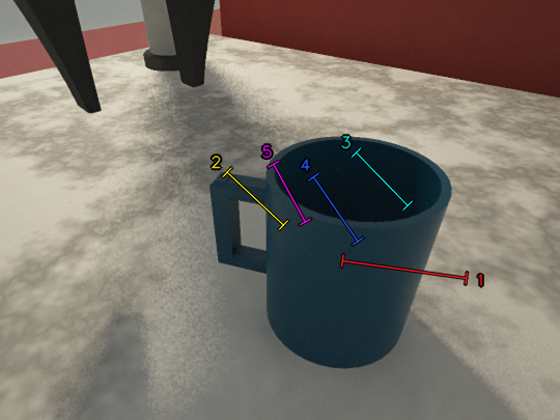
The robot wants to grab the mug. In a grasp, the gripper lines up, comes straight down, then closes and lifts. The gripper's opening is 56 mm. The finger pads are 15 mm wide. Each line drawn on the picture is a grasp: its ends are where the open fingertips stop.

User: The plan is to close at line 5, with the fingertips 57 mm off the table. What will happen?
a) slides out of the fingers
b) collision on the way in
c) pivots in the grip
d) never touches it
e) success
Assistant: e
